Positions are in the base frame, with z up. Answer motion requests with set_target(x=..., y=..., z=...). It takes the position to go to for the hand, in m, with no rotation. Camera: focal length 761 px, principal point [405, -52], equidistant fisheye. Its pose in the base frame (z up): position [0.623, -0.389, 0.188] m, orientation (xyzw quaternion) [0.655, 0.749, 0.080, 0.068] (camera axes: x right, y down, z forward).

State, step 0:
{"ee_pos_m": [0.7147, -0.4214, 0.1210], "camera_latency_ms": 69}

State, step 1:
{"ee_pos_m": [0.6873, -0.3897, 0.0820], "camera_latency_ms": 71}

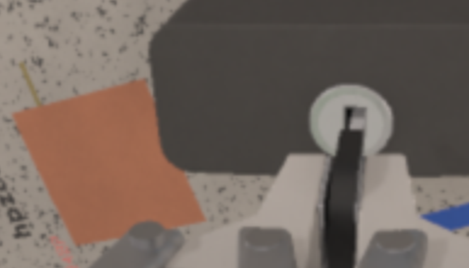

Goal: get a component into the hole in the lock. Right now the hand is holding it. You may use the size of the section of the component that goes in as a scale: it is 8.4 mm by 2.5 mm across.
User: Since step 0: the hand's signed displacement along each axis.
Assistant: [-0.0274, 0.0317, -0.0390]
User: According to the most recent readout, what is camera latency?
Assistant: 71 ms
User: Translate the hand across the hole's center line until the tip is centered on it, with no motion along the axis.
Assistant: set_target(x=0.6957, y=-0.3915, z=0.0820)
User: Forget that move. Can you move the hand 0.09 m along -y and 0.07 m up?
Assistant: set_target(x=0.6873, y=-0.4797, z=0.1520)
